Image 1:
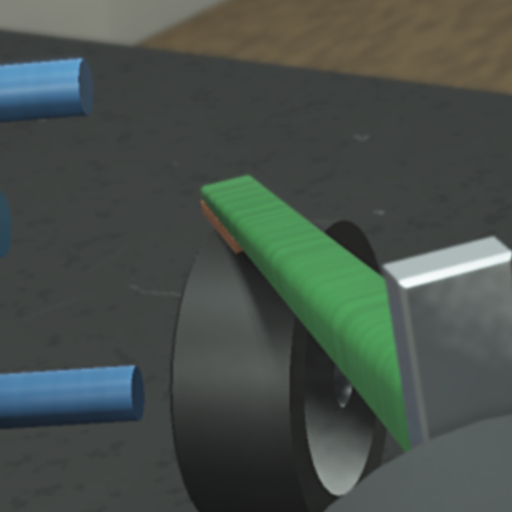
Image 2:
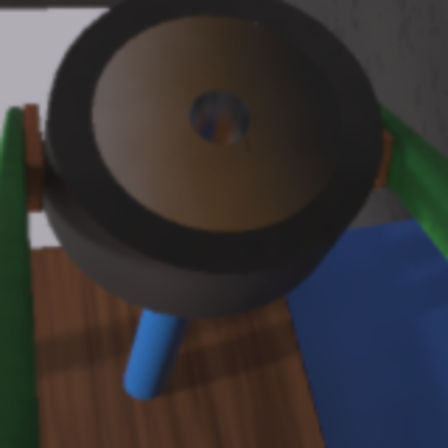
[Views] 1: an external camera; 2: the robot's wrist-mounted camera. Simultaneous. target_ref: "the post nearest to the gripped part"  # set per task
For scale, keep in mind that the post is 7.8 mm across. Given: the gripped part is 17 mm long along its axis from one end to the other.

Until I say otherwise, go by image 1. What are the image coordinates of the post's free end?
(137, 393)

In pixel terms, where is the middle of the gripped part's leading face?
(228, 373)

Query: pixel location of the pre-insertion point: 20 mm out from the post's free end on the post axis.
(275, 384)

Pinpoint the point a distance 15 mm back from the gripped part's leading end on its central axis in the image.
(327, 376)

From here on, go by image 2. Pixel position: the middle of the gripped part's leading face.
(194, 177)

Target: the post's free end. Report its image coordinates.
(186, 250)

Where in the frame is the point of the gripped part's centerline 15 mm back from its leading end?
(216, 126)

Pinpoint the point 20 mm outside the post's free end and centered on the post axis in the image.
(209, 169)

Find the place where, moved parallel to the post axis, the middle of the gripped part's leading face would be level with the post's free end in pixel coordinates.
(181, 226)

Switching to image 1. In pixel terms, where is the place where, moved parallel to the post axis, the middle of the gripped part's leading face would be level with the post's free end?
(143, 378)

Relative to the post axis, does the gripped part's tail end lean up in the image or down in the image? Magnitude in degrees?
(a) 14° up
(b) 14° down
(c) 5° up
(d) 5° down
d

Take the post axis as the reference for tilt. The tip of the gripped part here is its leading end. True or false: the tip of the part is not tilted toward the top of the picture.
False

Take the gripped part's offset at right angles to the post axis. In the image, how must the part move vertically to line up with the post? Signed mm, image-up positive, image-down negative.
-2.0 mm

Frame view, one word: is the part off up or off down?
up

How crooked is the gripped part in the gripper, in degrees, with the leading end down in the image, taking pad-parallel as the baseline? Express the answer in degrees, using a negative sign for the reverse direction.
-2

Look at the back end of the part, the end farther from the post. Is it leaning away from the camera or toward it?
Toward it

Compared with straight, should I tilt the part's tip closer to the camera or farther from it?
Closer to the camera.

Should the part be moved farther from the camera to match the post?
No

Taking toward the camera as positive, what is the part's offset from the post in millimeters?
-4.1 mm
